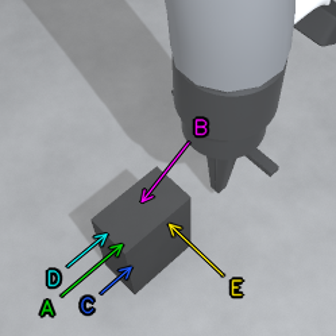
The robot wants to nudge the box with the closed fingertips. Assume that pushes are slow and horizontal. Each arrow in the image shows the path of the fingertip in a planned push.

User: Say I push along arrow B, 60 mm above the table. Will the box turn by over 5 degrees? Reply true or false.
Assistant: true
